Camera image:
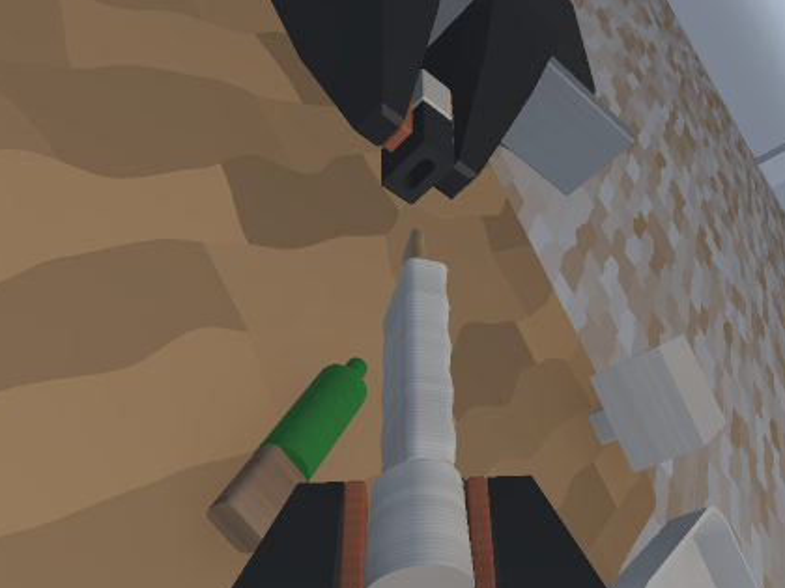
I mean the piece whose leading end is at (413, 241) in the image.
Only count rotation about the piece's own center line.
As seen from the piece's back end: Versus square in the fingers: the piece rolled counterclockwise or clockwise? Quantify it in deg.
15.9° clockwise
